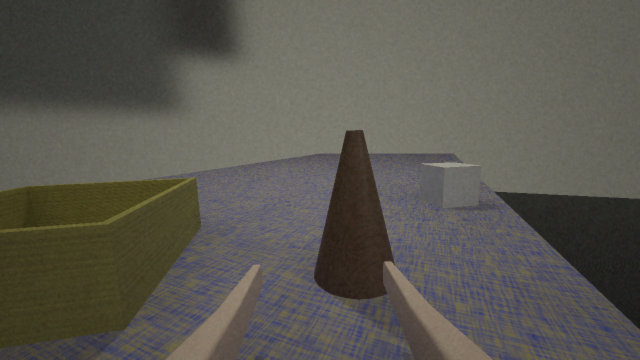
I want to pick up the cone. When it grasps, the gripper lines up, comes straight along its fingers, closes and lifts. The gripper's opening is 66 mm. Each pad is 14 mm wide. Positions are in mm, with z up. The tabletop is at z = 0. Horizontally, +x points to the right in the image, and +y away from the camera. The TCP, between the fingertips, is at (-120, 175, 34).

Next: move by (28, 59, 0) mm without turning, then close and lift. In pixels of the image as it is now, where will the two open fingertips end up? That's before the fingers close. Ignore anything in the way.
(315, 234) and (401, 232)

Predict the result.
It's held firmly, and lifts cleanly.

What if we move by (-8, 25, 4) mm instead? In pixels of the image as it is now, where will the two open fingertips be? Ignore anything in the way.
(257, 250) and (360, 247)

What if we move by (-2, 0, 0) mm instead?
(258, 275) and (378, 272)

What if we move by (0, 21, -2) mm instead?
(269, 260) and (374, 257)

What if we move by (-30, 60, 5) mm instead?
(240, 229) and (325, 227)

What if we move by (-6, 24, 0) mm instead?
(260, 255) and (363, 253)

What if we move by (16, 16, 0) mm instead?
(294, 260) and (403, 258)

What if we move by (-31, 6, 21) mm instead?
(206, 236) and (324, 233)
